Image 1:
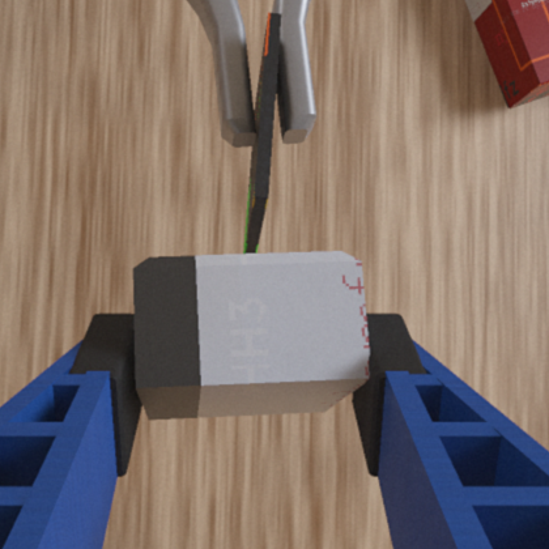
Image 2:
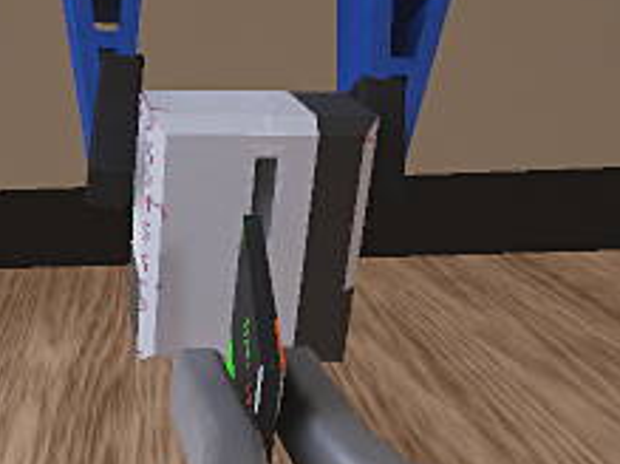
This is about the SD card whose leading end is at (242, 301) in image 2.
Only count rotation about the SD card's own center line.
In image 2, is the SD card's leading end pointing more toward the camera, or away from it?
Away
